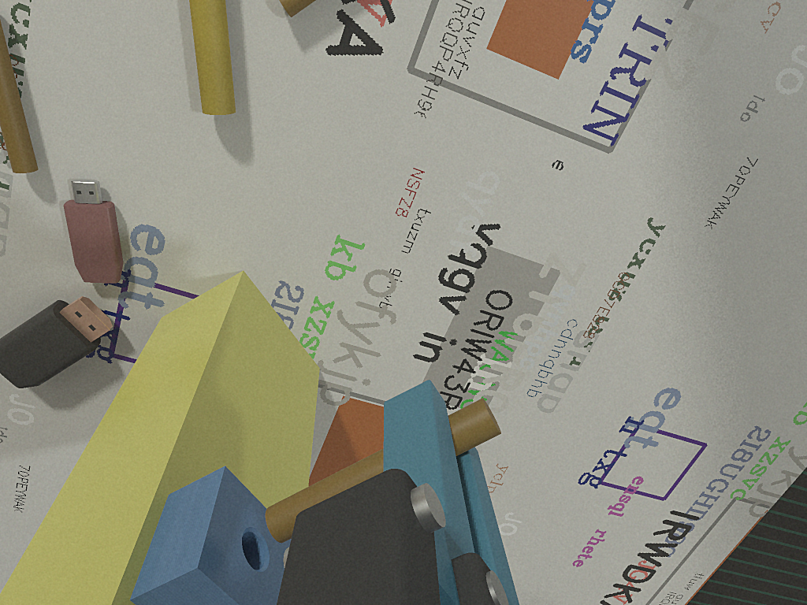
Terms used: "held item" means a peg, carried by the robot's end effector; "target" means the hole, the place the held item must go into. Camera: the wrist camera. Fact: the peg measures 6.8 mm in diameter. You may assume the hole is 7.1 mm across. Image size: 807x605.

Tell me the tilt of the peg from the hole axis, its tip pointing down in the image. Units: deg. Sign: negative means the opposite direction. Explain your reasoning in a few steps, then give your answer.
Tip at (276, 524)
30 mm back along its center line: (421, 450)
If it were straight, that would be at (421, 454)
The difference has a component of 3.4 px up in the image
At about 5.94 px/mm, that's 3.4 / 5.94 = 0.6 mm
Its rear end leans asin(0.6 / 30) = 1° that way, so its tip points down in the image
Final answer: 1
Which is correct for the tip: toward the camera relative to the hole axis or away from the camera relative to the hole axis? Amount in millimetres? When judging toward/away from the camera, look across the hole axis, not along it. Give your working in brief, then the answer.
Tip at (276, 524), hole at (255, 549)
Gap along the axis ≈ 7.3 mm
Pushed straight in, it lands at (242, 540)
Its miss has a component of 9.4 px toward the camera
Scale that way ≈ 3.06 px/mm
Offset = 9.4 / 3.06 = 3.1 mm
Final answer: Toward, 3.1 mm
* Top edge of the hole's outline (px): (249, 530)
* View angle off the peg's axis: 64 degrees
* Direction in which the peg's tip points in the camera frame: [-0.87, 0.47, 0.12]
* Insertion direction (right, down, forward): [-0.87, 0.46, 0.18]
